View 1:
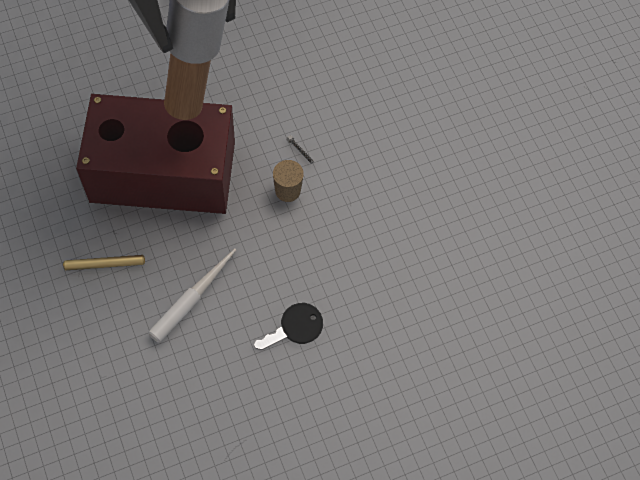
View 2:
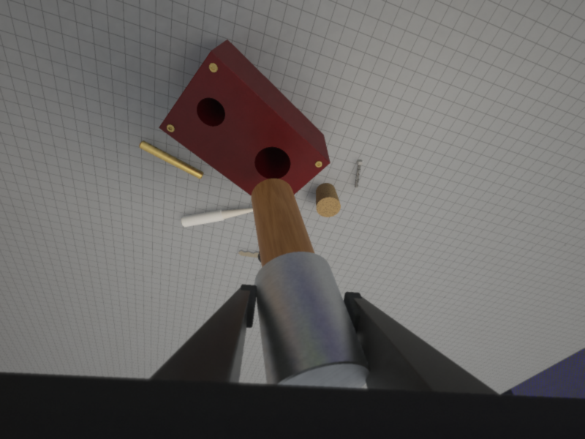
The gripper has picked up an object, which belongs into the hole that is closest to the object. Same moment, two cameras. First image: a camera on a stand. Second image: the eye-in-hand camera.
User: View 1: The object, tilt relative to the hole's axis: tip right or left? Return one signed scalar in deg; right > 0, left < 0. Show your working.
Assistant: Tip at (183, 104)
50 mm back along its center line: (191, 51)
If it were straight, that would be at (175, 57)
The difference has a component of 16.6 px right
At about 1.77 px/mm, that's 16.6 / 1.77 = 9.4 mm
Its back end leans asin(9.4 / 50) = 11° that way, so its tip points left
Answer: -11
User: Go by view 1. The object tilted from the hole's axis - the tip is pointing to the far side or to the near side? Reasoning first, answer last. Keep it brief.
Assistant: Tip at (183, 104)
50 mm back along its center line: (191, 51)
If it were straight, that would be at (175, 57)
The difference has a component of 4.6 px to the far side
At about 1.47 px/mm, that's 4.6 / 1.47 = 3.1 mm
Its back end leans asin(3.1 / 50) = 4° that way, so its tip points to the near side
Answer: near side
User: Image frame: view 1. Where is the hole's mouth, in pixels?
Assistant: (185, 136)
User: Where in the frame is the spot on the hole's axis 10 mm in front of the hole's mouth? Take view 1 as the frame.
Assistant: (184, 128)
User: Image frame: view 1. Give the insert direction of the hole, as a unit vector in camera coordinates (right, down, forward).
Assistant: [-0.04, 0.41, 0.91]
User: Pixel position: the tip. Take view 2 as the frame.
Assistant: (272, 196)
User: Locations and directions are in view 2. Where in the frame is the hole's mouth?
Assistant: (272, 163)
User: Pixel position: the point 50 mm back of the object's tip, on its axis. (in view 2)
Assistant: (289, 263)
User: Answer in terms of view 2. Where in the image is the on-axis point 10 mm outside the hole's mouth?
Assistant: (271, 171)
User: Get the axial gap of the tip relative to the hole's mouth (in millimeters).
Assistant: 37.8 mm
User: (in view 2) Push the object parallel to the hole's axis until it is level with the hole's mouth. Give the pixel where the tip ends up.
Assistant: (275, 164)
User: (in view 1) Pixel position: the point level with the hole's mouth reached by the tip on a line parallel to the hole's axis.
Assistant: (188, 135)
